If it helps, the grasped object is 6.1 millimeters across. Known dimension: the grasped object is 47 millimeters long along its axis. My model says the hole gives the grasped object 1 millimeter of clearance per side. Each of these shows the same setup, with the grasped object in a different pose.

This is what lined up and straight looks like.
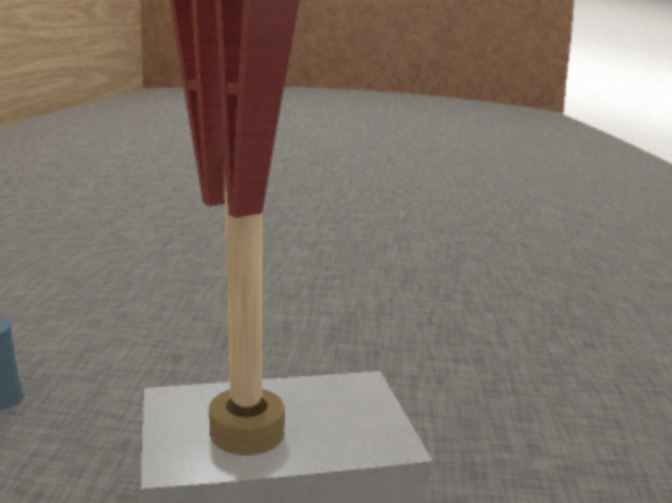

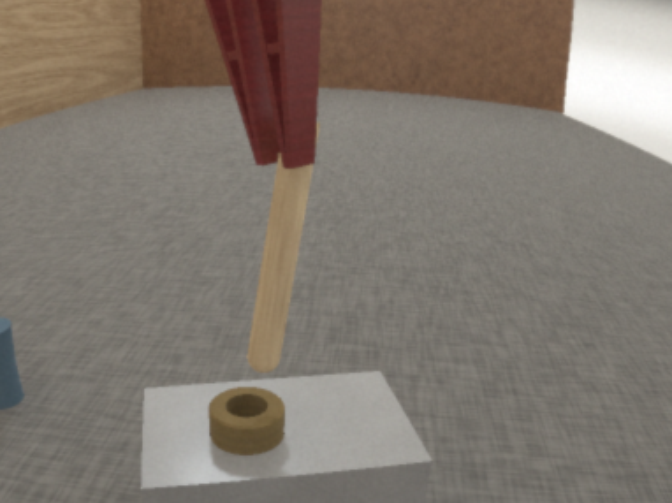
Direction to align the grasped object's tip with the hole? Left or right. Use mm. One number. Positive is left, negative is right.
3
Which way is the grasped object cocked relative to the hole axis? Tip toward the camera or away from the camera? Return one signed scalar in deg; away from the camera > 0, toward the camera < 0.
-9

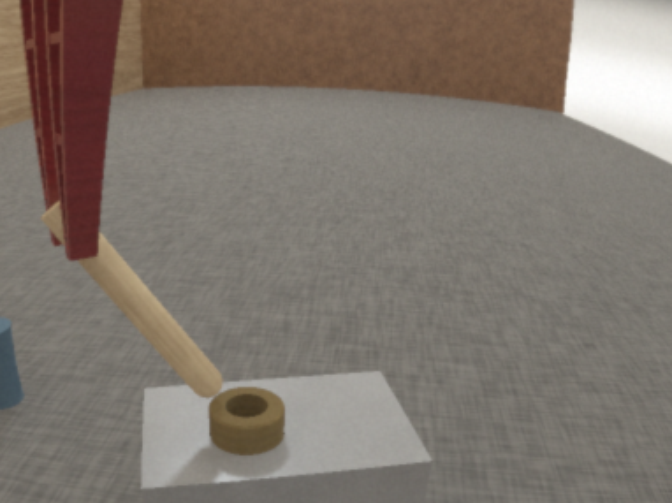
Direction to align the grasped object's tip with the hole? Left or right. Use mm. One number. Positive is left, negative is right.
-6
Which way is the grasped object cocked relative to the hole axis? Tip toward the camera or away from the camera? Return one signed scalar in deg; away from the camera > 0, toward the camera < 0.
3

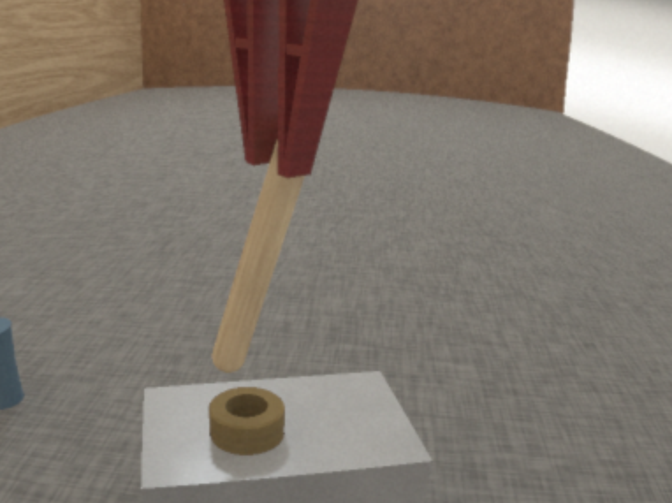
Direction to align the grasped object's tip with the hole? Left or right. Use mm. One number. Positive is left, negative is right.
-4
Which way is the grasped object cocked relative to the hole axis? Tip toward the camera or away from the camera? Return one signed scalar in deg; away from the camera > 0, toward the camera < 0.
-2

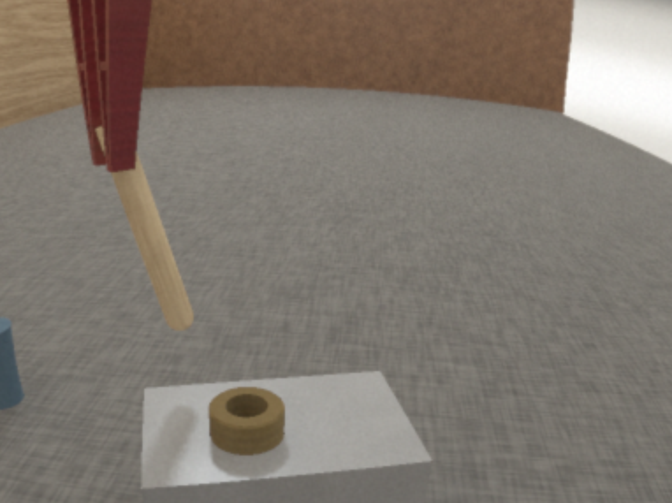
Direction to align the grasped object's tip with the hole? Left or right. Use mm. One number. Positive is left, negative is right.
-12
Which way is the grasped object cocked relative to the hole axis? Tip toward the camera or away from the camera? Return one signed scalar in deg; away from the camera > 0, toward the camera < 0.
2

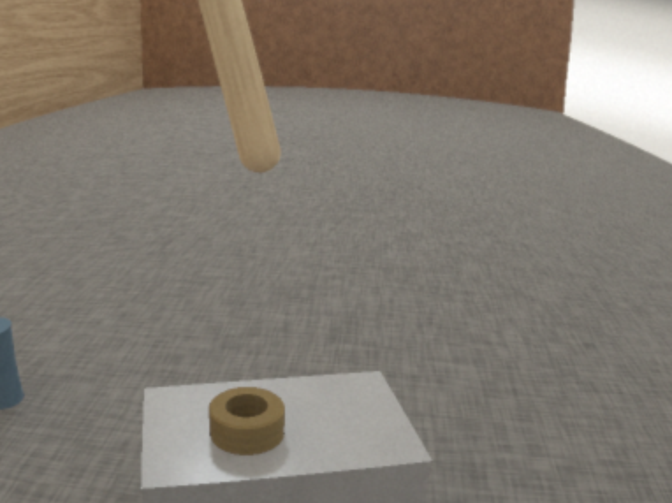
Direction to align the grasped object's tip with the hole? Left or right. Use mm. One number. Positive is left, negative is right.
3
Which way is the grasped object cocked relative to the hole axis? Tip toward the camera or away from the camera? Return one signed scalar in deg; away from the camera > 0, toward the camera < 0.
-14

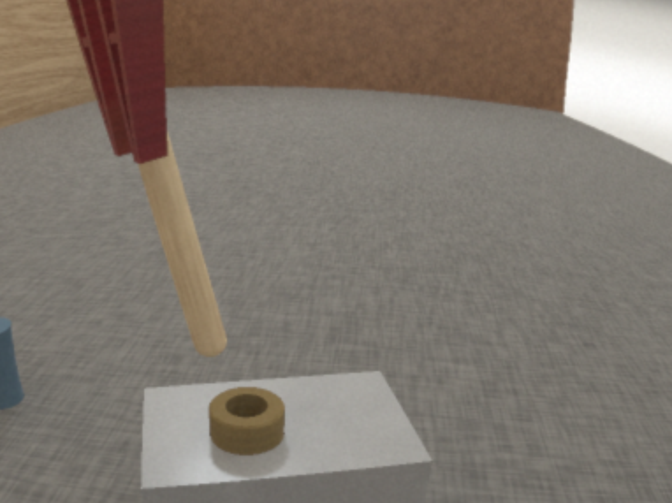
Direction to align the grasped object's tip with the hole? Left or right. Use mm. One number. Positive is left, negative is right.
-6
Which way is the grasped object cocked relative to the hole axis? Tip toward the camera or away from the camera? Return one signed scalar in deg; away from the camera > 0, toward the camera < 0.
-1

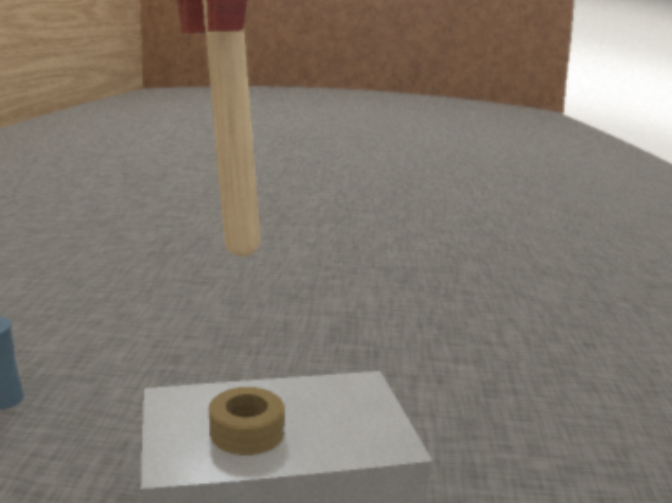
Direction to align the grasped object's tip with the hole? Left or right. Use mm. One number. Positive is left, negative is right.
0
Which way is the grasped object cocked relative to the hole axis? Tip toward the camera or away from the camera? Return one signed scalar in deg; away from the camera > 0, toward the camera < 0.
-7
